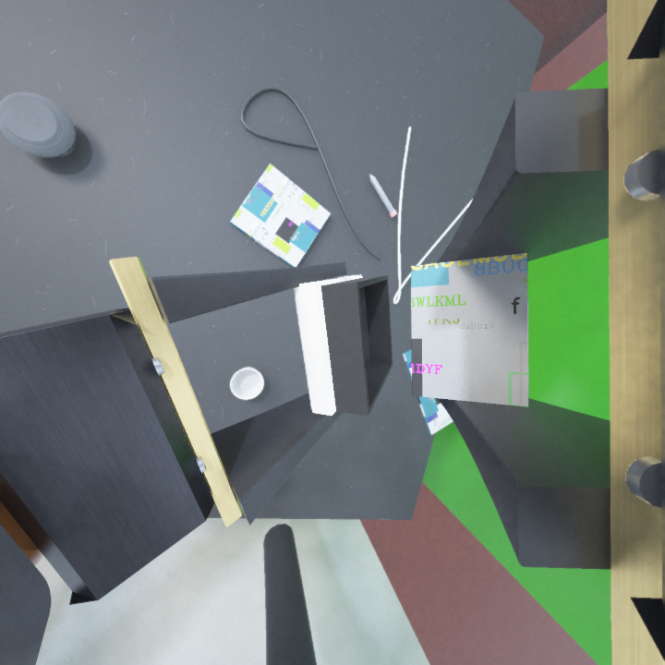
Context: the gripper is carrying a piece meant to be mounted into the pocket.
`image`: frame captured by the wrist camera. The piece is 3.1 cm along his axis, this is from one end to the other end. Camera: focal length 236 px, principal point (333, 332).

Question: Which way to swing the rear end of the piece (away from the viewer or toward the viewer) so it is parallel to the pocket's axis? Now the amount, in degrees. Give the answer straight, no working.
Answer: Toward, 1.3 deg
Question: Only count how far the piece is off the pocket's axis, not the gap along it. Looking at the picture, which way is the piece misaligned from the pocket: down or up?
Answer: Up
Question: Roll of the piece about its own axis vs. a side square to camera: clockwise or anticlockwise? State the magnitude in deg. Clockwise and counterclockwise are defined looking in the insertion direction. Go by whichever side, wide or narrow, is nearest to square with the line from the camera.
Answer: 0.0 deg
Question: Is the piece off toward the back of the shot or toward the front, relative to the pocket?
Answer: Toward the front
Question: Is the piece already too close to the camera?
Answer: Yes
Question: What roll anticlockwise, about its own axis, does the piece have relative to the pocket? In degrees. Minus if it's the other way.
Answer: -14.8
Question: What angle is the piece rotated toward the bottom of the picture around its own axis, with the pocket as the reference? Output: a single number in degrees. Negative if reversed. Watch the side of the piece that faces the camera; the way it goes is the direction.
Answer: -14.8
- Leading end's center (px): (416, 330)
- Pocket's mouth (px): (379, 334)
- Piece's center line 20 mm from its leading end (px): (472, 330)
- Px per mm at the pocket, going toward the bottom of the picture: 2.2
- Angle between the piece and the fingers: 68.4 deg
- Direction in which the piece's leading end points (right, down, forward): [-0.92, 0.01, 0.40]
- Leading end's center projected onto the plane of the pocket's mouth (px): (376, 331)
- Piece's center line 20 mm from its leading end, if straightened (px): (472, 330)
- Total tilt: 1.4 deg
